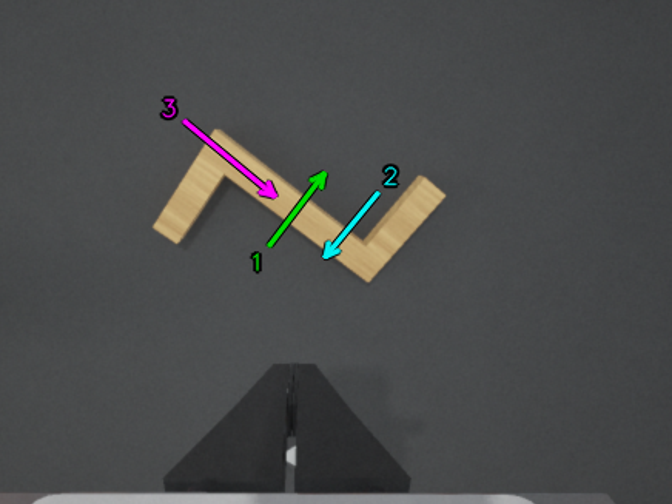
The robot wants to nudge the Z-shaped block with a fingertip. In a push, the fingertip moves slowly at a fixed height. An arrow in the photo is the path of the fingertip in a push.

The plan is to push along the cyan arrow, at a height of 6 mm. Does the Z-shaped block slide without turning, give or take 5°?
No.
